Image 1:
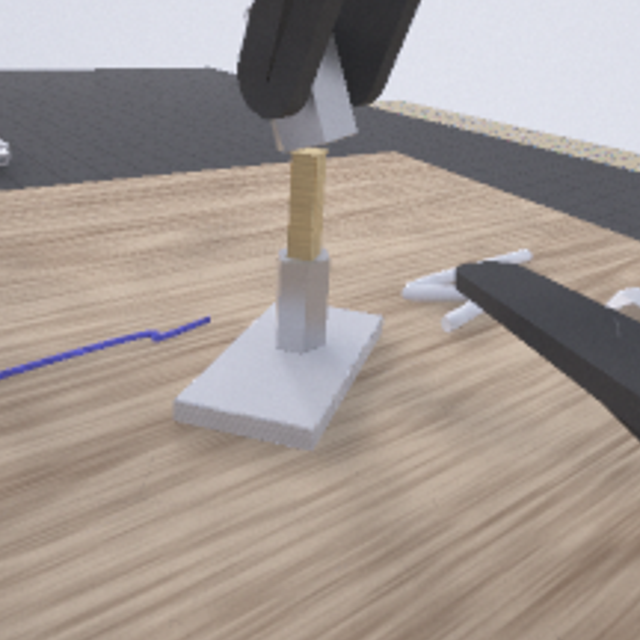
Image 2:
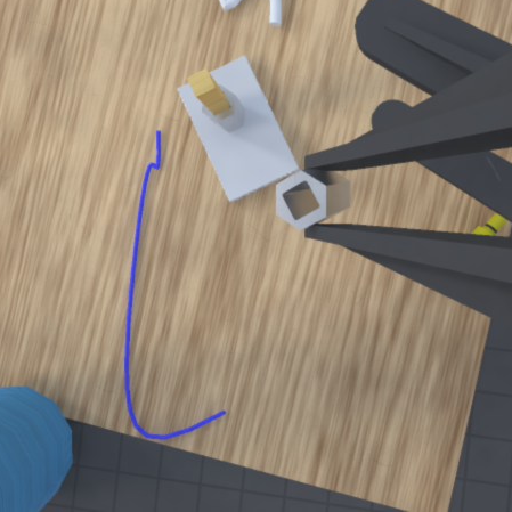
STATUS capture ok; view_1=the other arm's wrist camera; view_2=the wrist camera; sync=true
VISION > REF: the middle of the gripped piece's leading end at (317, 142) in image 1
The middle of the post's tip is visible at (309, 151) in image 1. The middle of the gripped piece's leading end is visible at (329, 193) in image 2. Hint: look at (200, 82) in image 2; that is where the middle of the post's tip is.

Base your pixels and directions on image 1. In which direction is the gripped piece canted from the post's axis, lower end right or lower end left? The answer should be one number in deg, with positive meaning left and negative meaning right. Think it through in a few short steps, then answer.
Lower end at (317, 142)
10 mm back along its center line: (306, 100)
If it were straight, that would be at (320, 99)
The difference has a component of 13.1 px left
At about 4.45 px/mm, that's 13.1 / 4.45 = 2.9 mm
Its rear end leans asin(2.9 / 10) = 17° that way, so its lower end points right
Answer: -17
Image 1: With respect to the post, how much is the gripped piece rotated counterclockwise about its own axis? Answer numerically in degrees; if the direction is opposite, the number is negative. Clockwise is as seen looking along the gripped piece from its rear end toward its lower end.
3
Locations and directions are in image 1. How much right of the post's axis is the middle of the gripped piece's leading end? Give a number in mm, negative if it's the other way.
2.1
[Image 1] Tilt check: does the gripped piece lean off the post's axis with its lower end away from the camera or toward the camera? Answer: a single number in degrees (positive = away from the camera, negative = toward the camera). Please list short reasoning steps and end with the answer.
If it were straight, the gripped piece would be seen about 78° from end-on
It's seen about 86° from end-on
Its rear end leans 86 - 78 = 8° away from the camera, so its lower end points toward the camera
Answer: -8
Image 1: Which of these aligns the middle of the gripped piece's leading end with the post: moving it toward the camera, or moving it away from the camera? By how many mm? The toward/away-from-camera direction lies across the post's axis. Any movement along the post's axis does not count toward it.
Away, 74.1 mm
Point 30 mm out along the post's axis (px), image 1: (314, 64)
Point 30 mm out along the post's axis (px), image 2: (181, 59)
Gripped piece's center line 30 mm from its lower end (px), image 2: (303, 199)
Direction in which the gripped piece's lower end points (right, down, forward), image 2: [0.37, -0.09, 0.93]
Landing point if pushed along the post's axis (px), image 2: (327, 195)
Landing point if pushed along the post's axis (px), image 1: (313, 223)
